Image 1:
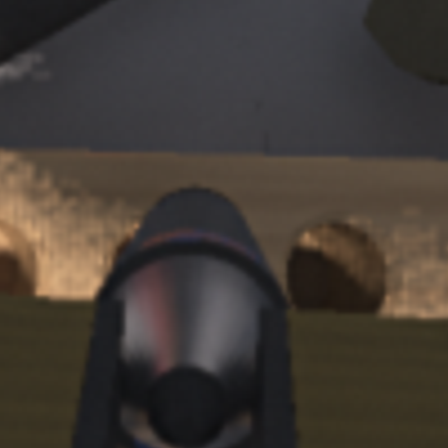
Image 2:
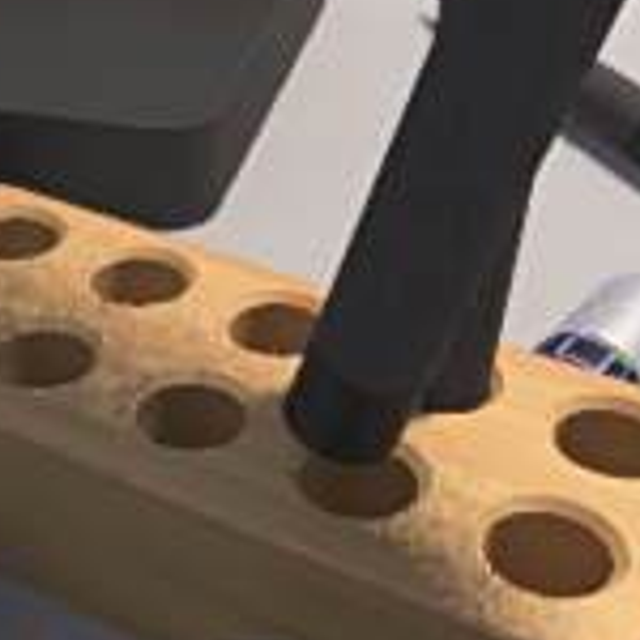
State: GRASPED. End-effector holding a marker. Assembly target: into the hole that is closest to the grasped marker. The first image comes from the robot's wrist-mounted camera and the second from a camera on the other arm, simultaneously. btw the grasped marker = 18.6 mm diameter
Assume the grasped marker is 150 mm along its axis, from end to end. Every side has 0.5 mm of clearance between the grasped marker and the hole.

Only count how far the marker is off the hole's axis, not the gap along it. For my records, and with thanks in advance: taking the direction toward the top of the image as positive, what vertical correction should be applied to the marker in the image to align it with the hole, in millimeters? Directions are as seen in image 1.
-5.7 mm
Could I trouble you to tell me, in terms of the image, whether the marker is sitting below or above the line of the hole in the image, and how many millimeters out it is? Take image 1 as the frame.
Above, 5.7 mm
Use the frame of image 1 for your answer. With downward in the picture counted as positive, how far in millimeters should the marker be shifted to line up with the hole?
+5.7 mm
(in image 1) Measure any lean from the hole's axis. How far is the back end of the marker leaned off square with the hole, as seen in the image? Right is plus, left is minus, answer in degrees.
-14°
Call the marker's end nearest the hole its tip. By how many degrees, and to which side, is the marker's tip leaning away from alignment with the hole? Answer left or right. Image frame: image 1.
14 degrees, right
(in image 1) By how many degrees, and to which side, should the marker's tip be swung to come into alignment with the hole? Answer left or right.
14 degrees, left
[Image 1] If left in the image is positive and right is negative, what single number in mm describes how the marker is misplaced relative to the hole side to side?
-2.3 mm
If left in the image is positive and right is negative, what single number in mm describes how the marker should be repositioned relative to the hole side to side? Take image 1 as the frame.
+2.3 mm
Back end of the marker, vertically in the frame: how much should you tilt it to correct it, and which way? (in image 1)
5°, up
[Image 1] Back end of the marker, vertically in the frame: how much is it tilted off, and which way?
5°, down
